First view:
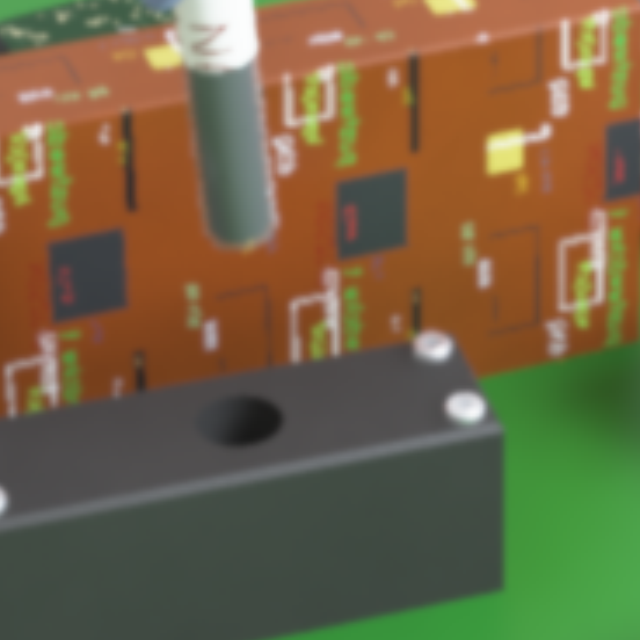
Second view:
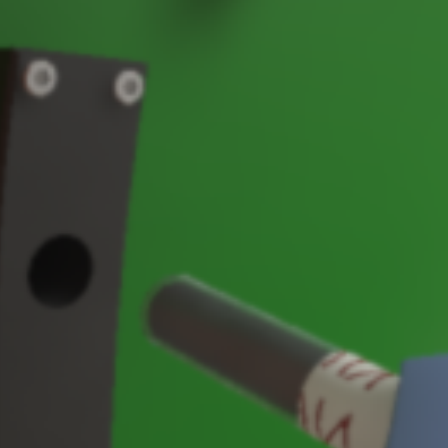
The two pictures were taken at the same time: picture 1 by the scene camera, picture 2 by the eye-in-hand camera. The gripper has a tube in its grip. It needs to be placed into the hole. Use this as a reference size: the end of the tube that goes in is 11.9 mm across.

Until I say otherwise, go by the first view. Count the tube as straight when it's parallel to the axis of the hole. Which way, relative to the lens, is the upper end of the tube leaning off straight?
Toward the lens

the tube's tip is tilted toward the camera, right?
no

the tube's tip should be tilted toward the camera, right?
yes

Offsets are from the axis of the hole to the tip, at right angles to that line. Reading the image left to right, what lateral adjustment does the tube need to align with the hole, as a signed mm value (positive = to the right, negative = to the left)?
-1.4 mm

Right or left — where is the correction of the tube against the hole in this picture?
Left

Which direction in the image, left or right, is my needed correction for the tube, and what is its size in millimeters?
Left, 1.4 mm

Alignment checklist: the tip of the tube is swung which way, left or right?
right
